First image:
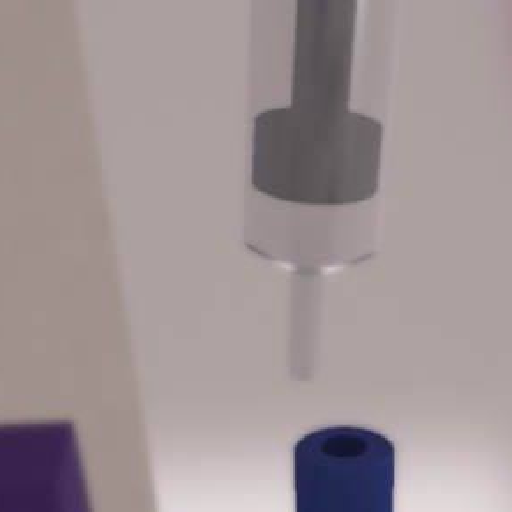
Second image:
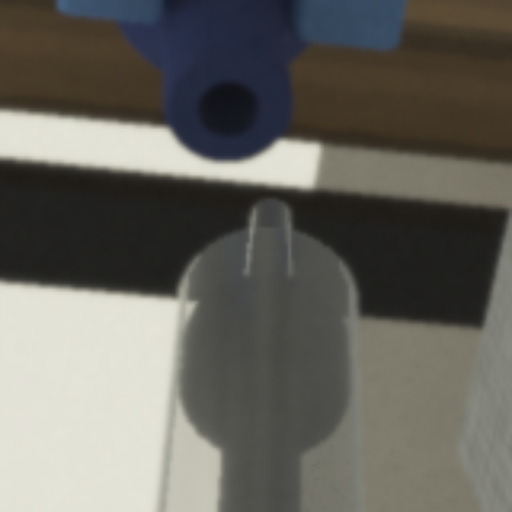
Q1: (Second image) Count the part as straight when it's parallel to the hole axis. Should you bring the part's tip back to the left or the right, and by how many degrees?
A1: The left, 3°

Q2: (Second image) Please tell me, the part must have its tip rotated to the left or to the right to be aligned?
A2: To the left.

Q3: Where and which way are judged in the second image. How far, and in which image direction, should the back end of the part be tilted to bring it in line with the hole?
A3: 3° to the right

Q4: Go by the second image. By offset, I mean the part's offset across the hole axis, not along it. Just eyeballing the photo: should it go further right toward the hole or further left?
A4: It should go further left.

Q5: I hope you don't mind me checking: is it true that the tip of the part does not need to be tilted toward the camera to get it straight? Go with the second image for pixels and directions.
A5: No

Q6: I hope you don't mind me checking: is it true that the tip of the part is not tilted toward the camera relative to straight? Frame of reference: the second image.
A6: Yes

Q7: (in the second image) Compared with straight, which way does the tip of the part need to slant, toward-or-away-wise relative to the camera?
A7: Toward the camera

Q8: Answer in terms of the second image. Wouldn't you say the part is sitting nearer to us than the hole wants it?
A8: No

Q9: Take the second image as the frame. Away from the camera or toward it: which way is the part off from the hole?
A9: away

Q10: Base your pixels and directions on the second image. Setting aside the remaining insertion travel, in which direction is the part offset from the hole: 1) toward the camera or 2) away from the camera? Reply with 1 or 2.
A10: 2
